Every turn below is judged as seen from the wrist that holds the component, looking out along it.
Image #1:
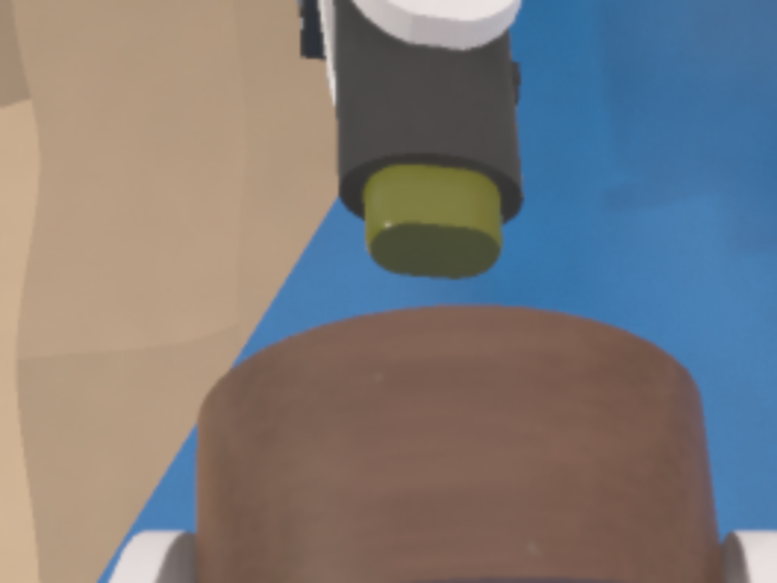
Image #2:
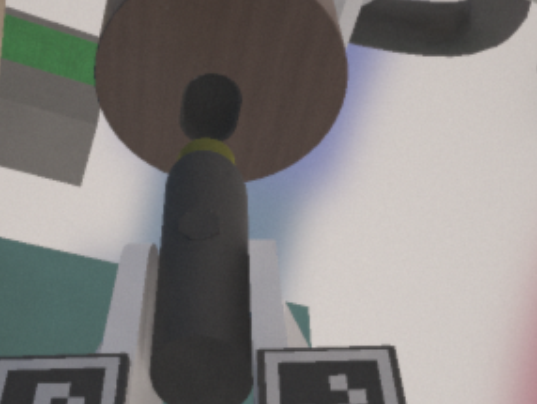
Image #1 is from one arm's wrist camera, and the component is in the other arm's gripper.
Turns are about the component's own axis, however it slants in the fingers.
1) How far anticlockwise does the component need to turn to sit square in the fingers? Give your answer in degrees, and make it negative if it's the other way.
0.0
